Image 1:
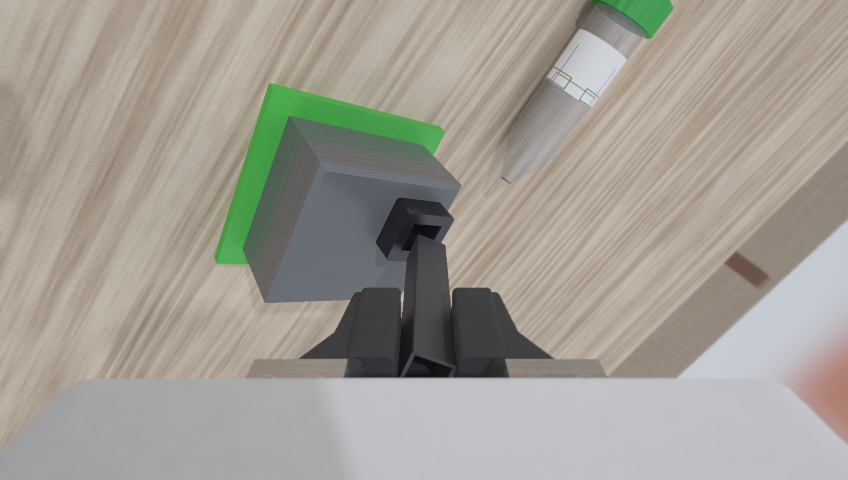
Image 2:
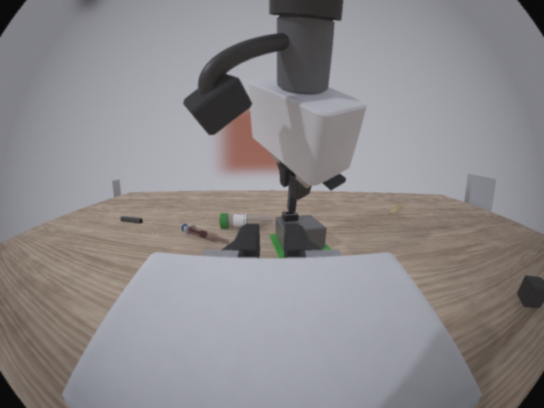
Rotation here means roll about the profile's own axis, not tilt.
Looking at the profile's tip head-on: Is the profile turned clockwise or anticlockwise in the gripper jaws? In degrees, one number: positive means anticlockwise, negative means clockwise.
23.0

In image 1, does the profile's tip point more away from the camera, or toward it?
away
